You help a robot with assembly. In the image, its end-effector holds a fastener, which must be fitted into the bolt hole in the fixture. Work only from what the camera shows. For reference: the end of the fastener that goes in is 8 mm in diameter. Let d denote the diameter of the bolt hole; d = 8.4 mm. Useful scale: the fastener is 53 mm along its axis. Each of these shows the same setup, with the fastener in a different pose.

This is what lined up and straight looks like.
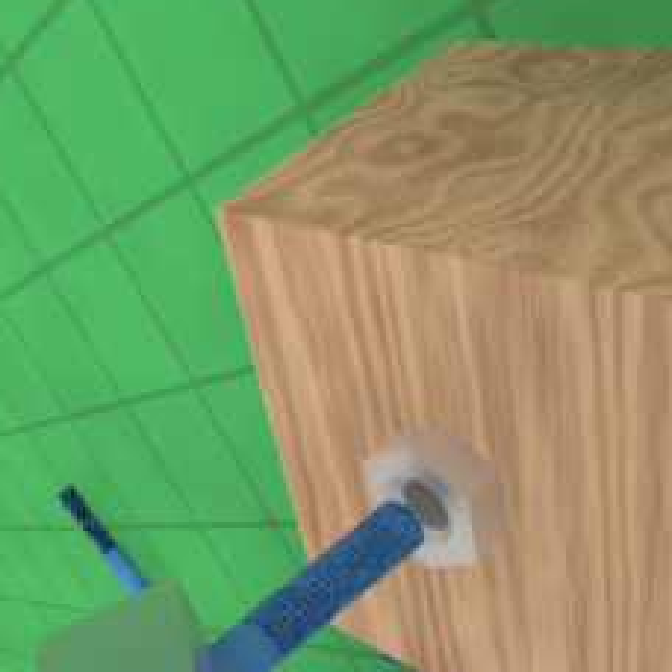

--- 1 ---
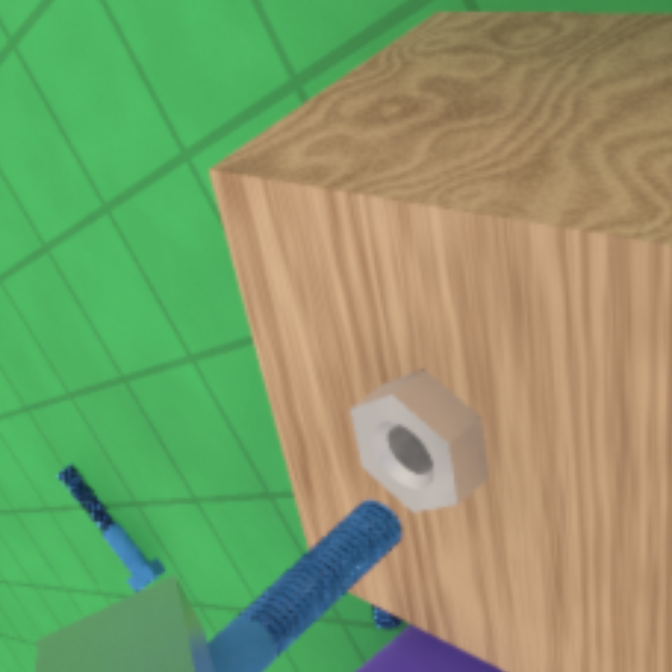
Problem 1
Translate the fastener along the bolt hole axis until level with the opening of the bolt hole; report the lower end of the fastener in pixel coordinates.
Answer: (429, 481)

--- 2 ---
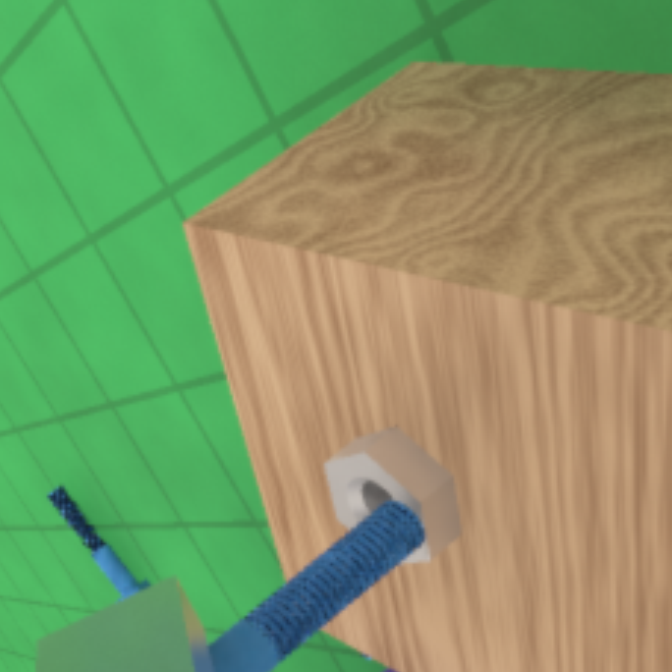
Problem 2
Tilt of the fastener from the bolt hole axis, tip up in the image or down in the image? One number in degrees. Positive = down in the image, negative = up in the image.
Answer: 0
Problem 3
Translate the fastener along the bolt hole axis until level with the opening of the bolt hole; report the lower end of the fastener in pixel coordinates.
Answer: (417, 512)
